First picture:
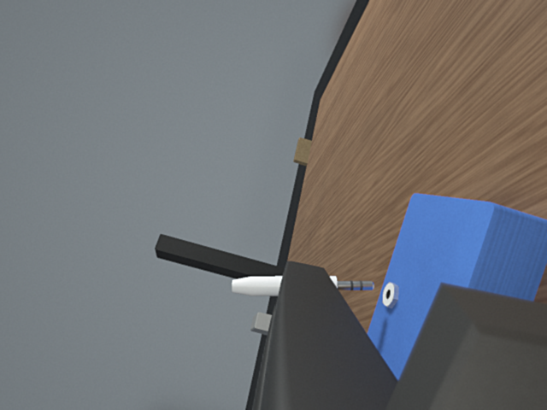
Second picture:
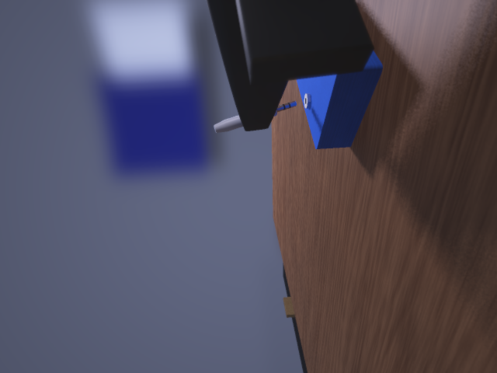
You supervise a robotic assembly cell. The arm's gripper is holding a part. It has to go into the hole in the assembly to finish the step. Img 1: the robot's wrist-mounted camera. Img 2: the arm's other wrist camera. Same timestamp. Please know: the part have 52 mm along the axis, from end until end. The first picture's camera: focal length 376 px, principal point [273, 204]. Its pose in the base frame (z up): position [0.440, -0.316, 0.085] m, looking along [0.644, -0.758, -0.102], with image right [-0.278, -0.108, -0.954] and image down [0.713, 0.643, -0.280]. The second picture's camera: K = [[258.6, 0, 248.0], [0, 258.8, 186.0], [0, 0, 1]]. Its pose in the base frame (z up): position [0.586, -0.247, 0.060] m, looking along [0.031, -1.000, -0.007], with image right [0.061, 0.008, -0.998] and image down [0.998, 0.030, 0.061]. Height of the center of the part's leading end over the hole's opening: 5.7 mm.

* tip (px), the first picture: [373, 285]
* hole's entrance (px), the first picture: [388, 294]
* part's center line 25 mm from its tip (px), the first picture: [306, 285]
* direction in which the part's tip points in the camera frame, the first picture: [1.00, 0.00, 0.01]
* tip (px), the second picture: [295, 103]
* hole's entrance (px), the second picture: [305, 101]
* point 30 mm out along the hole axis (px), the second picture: [256, 103]
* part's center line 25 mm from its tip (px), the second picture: [258, 115]
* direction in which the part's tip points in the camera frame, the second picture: [0.94, -0.33, 0.12]
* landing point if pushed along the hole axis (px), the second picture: [304, 102]
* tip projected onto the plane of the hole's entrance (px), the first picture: [387, 289]

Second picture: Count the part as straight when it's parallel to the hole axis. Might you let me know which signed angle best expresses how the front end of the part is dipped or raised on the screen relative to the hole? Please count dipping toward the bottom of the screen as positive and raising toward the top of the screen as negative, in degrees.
-13°

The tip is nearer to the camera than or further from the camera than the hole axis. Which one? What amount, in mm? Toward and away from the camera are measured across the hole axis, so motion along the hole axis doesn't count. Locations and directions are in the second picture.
2 mm further

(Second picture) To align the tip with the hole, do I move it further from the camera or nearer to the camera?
nearer

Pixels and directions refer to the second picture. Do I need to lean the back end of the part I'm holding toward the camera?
No.

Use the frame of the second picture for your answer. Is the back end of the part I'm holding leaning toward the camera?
Yes.
